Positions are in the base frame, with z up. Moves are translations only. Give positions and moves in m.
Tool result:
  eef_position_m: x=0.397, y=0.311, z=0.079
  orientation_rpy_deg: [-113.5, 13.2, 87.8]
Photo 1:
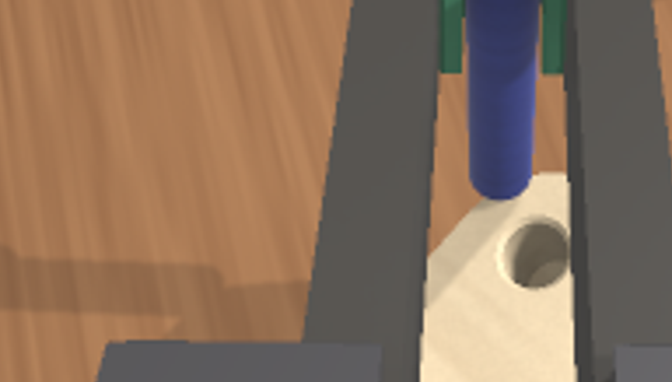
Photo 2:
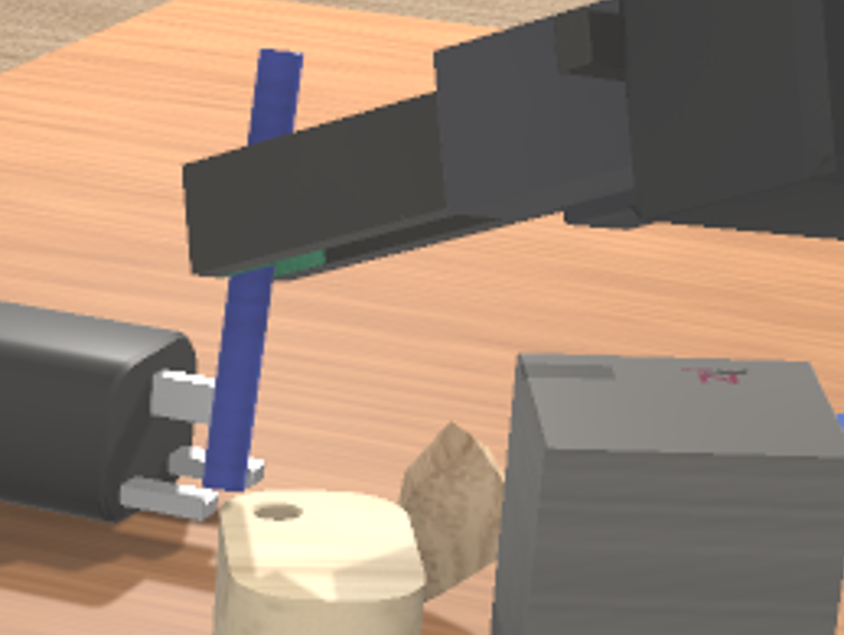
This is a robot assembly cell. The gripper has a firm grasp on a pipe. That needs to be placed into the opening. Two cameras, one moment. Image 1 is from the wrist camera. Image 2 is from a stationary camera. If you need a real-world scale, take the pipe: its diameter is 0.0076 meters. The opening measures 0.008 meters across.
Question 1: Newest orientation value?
[-113.5, 13.2, 87.8]
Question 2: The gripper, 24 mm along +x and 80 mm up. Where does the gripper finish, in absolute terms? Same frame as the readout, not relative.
x=0.421, y=0.311, z=0.159
